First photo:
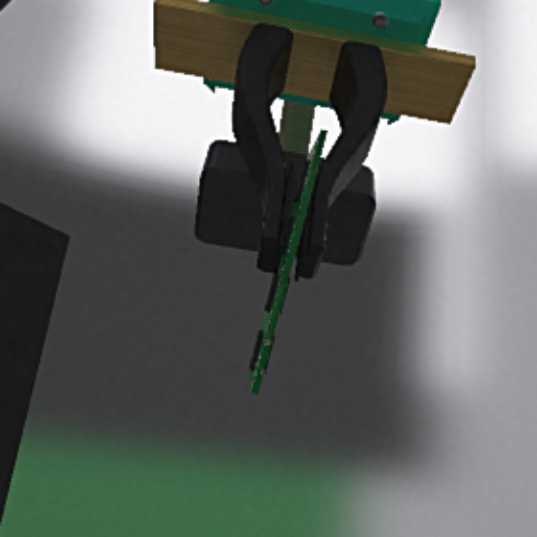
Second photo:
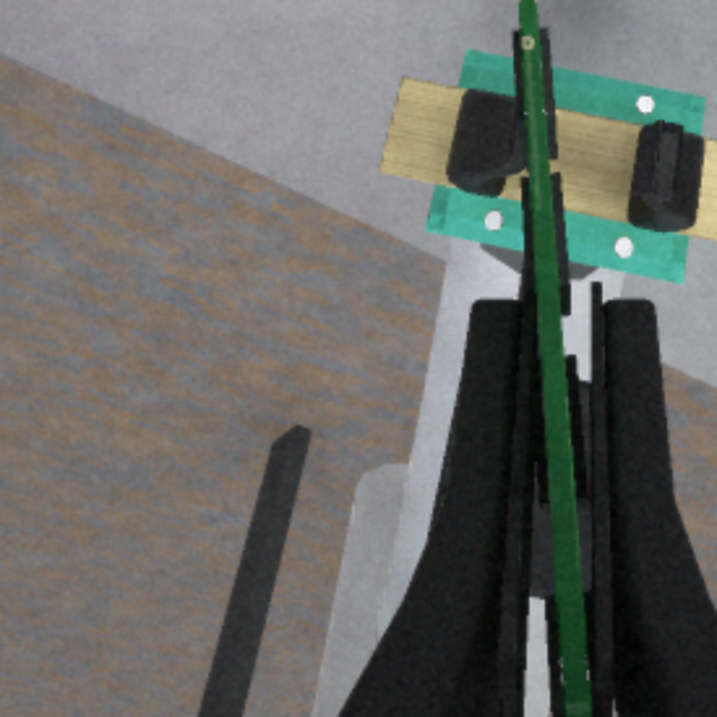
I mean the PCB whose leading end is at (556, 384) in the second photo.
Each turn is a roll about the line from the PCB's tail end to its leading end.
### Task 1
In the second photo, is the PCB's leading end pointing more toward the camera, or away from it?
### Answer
away
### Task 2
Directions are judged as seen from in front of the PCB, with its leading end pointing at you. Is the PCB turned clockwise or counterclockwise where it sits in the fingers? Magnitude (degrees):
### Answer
clockwise, 6 degrees
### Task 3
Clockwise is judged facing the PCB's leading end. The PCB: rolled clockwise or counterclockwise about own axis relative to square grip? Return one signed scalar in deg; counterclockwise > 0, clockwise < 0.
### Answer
-6
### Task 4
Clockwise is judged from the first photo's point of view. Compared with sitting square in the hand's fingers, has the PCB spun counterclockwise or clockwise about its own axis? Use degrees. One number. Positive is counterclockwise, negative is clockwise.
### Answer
-6
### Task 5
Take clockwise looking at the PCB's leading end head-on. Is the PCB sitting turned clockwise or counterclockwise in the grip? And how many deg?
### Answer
clockwise, 6 degrees
